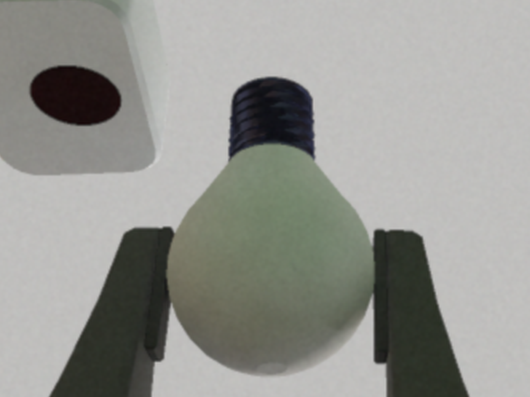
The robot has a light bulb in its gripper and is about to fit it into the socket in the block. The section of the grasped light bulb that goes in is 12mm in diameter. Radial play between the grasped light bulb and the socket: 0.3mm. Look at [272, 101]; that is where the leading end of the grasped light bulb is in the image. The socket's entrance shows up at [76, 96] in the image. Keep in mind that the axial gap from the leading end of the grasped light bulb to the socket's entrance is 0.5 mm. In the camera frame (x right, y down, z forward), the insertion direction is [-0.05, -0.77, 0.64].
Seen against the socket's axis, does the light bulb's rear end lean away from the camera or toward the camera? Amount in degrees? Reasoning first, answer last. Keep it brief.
If it were straight, the light bulb would be seen about 47° from end-on
It's seen about 51° from end-on
Its rear end leans 51 - 47 = 4° away from the camera, so its leading end points toward the camera
Answer: 4° away
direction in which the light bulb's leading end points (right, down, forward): [-0.05, -0.81, 0.59]
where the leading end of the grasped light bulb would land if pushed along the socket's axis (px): [272, 98]
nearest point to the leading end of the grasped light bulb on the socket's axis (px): [75, 99]
